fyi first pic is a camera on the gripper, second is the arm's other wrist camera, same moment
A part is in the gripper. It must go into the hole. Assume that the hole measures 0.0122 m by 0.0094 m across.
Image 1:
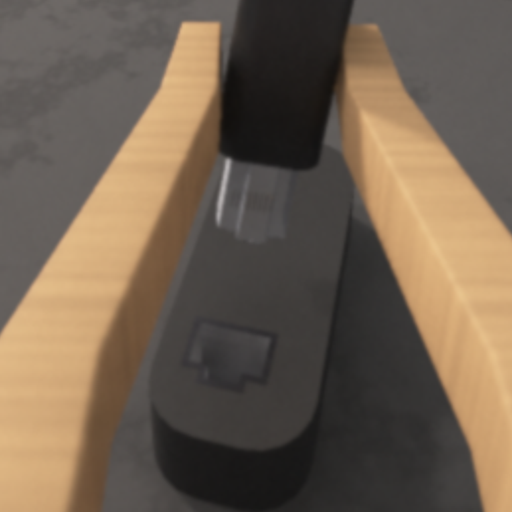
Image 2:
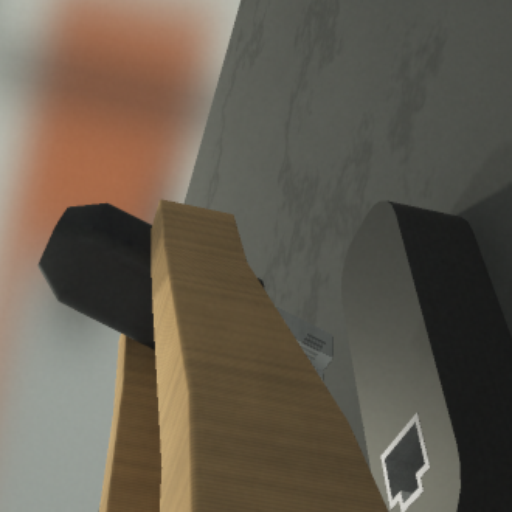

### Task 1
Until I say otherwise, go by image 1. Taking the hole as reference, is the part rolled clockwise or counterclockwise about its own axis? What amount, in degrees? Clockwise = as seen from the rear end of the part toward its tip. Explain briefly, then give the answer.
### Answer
Across its tip, its midline runs from (217, 218) to (283, 227)
Matched to the hole, that would run from (218, 213) to (282, 232)
So it's rolled about 13° counterclockwise
=> Counterclockwise, 13°
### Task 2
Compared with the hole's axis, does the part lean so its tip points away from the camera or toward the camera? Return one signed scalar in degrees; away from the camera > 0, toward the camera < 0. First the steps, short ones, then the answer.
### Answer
Tip at (250, 223)
30 mm back along its center line: (282, 65)
If it were straight, that would be at (252, 85)
The difference has a component of 26.4 px away from the camera
At about 3.89 px/mm, that's 26.4 / 3.89 = 6.8 mm
Its rear end leans asin(6.8 / 30) = 13° that way, so its tip points toward the camera
=> -13
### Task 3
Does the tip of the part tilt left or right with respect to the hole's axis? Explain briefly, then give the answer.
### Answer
Tip at (250, 223)
30 mm back along its center line: (282, 65)
If it were straight, that would be at (252, 85)
The difference has a component of 30.4 px right
At about 6.16 px/mm, that's 30.4 / 6.16 = 4.9 mm
Its rear end leans asin(4.9 / 30) = 9° that way, so its tip points left
=> Left
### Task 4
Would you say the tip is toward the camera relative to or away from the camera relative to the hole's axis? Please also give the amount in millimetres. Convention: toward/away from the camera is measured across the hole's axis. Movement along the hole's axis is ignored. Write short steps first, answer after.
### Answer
Image 1: tip at (250, 223), hole at (230, 349)
Image 2: tip at (317, 369), hole at (404, 461)
Let g be the gap along the axis, d the offset away from image 1's camera, and s the offset to the right in image 1
s ≈ 3.3 mm
In image 1 it looks 19.4 mm out along the axis: 0.59 g + 0.81 d - 0.01 s = 19.4
In image 2 it looks 15.3 mm out along the axis: 0.9 g + 0.32 d - 0.31 s = 15.3
Solving: g = 13.0 mm, d = 14.5 mm
=> Away, 14.5 mm
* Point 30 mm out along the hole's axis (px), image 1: (230, 217)
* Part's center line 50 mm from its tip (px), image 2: (66, 243)
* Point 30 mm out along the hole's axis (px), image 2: (228, 429)
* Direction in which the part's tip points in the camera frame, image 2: [0.90, 0.44, -0.03]
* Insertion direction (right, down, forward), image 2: [0.97, 0.21, 0.10]
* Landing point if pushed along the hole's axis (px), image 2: (387, 383)
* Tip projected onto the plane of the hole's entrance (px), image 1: (249, 275)
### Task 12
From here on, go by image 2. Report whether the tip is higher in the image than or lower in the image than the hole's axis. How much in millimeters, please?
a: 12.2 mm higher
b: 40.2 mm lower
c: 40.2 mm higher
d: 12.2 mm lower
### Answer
a
